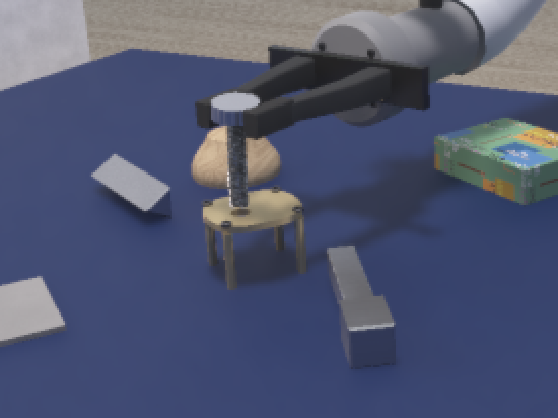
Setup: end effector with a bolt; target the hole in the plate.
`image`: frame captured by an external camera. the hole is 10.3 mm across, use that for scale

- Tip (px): (238,205)
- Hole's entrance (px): (240,212)
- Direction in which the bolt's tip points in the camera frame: [0.02, 0.91, 0.41]
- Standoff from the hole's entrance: 0.39 cm
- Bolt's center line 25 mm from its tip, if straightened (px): (234,158)
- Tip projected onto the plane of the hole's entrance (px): (239,212)

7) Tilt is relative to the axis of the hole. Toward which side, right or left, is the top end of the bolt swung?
right

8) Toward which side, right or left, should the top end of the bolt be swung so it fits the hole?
left

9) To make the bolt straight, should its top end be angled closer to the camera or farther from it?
It should be angled farther from the camera.

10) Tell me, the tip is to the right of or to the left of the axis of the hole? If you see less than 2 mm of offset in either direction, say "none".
none

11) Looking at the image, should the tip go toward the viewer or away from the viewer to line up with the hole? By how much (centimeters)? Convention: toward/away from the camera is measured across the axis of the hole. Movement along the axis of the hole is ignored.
Unclear from this view: somewhere between 1.00 cm toward and 0.20 cm away. A closer look or another angle would help.
